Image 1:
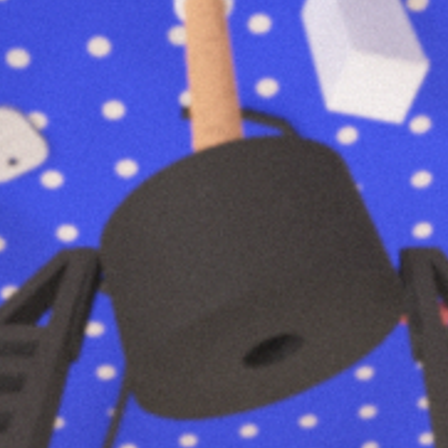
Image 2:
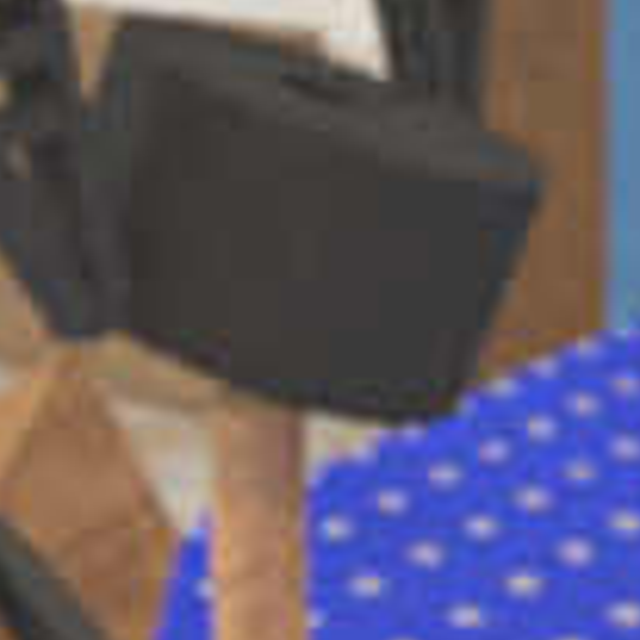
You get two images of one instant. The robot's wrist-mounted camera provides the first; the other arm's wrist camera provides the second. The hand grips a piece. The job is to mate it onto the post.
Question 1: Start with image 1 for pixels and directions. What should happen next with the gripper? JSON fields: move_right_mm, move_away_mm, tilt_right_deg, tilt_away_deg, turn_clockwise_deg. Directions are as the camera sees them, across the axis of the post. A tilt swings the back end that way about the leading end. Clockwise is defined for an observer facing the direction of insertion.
{"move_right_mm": 0.0, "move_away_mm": 1.4, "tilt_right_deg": -11, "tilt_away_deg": -16, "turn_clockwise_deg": 0}
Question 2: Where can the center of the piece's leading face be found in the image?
x=226, y=212
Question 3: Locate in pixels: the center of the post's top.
x=223, y=190
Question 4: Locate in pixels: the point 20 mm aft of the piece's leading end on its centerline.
x=272, y=345
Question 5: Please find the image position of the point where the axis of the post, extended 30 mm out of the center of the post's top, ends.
x=242, y=363
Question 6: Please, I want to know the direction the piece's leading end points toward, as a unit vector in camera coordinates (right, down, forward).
[-0.32, -0.69, 0.65]
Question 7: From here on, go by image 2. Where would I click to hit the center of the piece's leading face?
x=244, y=324
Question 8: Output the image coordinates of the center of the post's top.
x=258, y=398
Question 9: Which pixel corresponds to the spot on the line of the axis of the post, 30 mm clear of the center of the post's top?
x=253, y=39
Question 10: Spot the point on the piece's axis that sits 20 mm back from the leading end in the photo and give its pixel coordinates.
x=326, y=101
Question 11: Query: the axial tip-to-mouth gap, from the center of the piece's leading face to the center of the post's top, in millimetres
6.0 mm
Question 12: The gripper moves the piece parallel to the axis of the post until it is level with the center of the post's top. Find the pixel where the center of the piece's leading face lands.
x=245, y=395
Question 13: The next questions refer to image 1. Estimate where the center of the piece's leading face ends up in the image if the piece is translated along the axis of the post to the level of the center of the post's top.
x=223, y=182
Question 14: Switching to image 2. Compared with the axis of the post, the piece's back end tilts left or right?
Right
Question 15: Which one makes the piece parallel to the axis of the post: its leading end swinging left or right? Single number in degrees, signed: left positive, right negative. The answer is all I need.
-20
